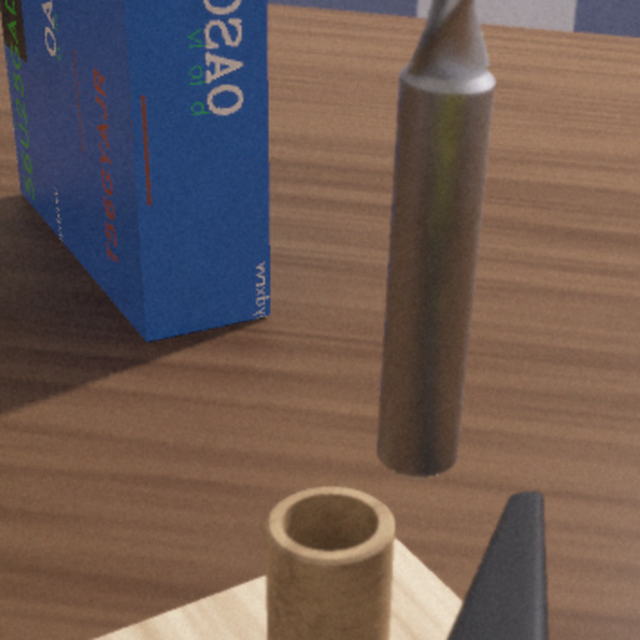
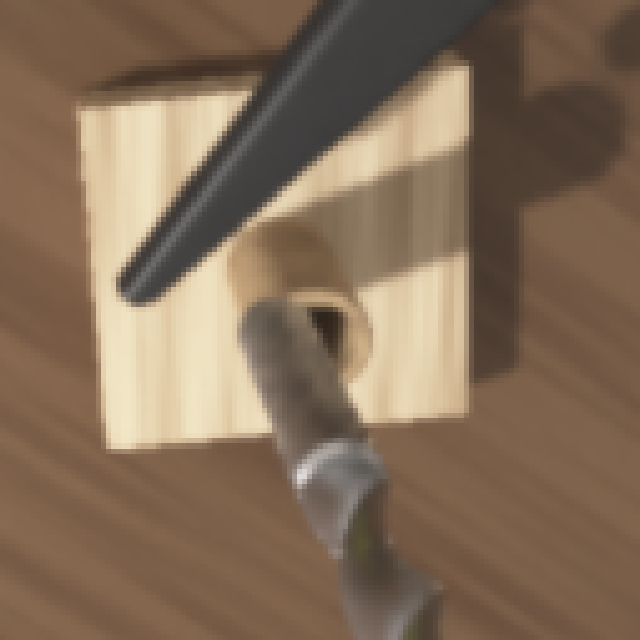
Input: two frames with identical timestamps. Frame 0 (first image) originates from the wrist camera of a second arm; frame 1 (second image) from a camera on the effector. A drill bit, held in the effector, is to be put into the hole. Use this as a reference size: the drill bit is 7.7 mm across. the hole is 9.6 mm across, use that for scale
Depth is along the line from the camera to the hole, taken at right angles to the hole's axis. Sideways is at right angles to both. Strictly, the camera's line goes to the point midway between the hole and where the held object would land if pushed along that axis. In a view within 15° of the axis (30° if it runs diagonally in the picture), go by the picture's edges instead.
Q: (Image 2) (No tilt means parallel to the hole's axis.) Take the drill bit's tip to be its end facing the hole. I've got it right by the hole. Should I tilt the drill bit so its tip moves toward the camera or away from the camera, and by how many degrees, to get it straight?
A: Tip toward the camera, 2°

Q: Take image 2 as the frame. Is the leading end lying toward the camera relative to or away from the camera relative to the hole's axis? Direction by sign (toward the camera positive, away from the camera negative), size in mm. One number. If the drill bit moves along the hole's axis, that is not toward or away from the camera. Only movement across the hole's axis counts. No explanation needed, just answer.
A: +7.8
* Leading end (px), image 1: (416, 459)
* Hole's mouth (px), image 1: (330, 521)
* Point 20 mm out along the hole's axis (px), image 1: (333, 344)
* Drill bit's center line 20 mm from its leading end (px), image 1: (431, 271)
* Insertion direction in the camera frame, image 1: [-0.07, 0.87, 0.49]
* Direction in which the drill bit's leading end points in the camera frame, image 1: [-0.09, 0.85, 0.52]
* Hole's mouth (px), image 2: (313, 345)
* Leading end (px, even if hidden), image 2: (273, 329)
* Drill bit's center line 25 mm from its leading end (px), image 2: (316, 424)
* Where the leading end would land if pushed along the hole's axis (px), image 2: (260, 295)
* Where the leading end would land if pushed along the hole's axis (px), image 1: (412, 537)
